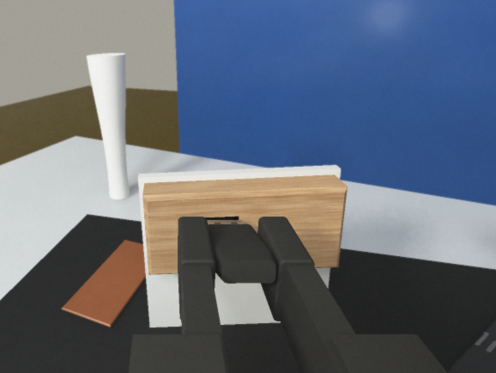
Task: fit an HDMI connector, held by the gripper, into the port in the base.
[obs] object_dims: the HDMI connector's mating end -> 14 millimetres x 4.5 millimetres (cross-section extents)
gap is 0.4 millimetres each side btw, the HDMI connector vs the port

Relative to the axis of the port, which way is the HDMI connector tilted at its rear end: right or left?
Right
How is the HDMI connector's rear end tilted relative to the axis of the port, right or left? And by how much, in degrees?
Right, 4 degrees
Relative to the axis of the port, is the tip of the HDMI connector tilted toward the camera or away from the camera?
Away
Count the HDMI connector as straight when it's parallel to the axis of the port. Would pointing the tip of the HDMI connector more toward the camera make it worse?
No
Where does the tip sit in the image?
(223, 225)
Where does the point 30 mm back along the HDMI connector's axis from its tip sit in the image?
(241, 258)
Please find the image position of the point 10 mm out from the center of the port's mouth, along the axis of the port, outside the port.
(223, 238)
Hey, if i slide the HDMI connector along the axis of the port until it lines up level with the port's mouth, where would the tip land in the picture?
(223, 223)
